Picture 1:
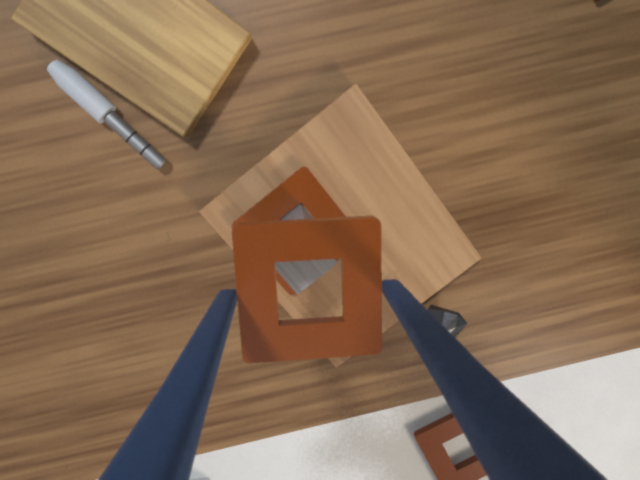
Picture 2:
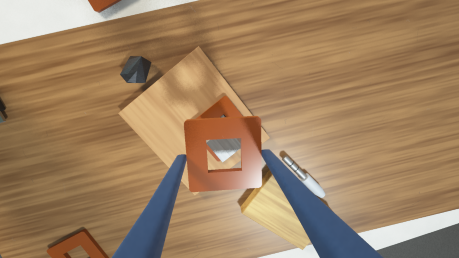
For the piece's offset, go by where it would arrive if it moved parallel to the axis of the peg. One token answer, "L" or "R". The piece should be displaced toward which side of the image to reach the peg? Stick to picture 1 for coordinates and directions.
L

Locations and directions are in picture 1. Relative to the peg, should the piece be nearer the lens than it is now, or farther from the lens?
Nearer

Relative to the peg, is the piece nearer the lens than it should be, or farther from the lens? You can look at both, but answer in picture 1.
Farther
